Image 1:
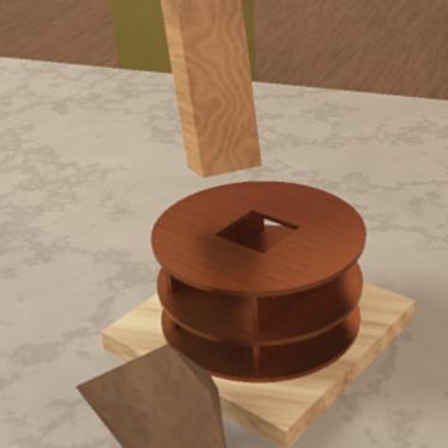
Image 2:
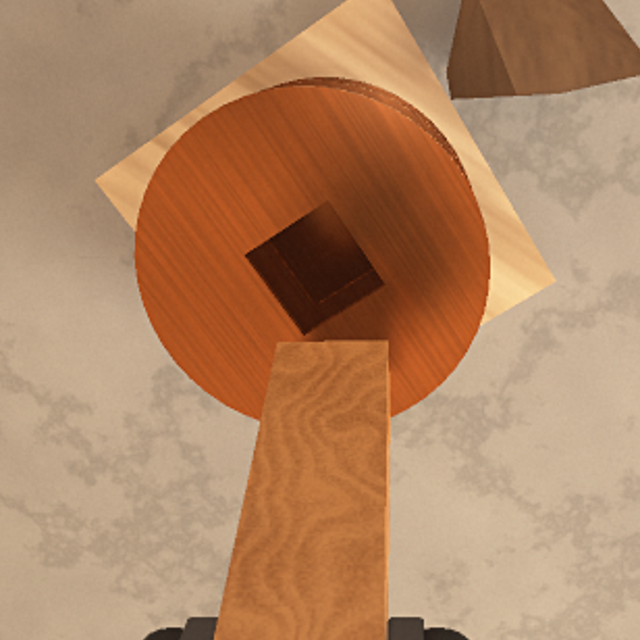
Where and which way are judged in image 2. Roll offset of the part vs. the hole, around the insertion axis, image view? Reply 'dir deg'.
cw 32

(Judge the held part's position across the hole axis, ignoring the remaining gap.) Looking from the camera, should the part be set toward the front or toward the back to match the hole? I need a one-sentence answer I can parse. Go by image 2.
It should be set toward the front.

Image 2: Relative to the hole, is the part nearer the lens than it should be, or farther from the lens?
Farther

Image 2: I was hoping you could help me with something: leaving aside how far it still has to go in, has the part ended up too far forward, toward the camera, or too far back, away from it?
back

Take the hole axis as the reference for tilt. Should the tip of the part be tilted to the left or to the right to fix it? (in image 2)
The tip should be tilted to the right.

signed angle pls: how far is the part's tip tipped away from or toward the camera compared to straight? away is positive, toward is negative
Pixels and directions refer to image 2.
-13°

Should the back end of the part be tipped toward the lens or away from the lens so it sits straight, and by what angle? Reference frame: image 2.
Toward the lens, 13°

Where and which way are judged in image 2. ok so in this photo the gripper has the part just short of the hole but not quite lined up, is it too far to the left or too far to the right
too far to the right

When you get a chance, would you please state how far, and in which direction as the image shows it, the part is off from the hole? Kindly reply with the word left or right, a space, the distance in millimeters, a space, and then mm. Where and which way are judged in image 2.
right 13.1 mm
